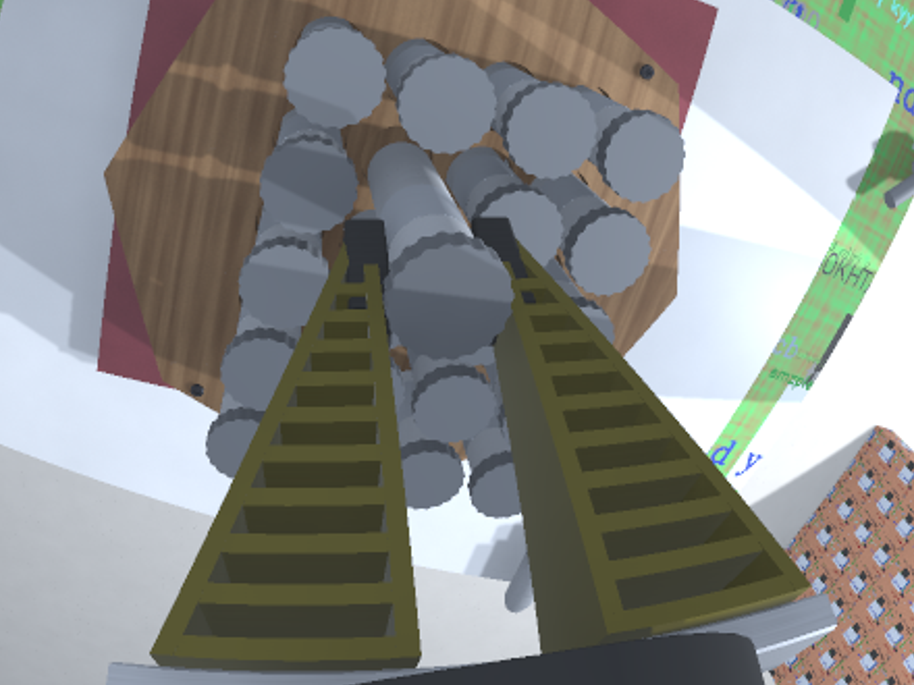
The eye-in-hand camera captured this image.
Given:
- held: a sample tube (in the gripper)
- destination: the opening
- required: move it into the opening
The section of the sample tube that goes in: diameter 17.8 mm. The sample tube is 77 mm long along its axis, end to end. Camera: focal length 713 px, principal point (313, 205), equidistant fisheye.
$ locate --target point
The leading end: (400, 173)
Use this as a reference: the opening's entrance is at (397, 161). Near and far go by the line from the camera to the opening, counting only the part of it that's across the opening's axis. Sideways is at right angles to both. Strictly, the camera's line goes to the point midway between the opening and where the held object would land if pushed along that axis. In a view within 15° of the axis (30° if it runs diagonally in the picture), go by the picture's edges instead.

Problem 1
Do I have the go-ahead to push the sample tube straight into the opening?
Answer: Yes. It's lined up and straight, so push it straight in.
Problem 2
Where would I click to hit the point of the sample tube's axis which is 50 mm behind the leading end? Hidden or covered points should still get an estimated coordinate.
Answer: (427, 243)
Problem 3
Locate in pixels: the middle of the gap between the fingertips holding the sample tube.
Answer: (425, 240)
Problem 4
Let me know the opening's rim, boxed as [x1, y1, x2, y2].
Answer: [361, 126, 432, 195]
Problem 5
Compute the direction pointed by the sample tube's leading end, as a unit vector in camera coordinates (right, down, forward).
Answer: [0.00, -0.33, 0.94]
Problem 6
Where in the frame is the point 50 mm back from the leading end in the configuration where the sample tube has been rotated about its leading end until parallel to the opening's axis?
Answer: (427, 243)
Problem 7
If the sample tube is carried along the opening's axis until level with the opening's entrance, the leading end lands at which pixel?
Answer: (395, 161)
